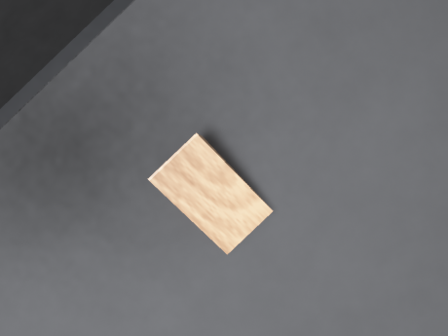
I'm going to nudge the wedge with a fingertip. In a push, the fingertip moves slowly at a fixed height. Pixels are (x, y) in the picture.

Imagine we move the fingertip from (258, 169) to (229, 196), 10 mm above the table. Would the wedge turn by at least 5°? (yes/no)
yes
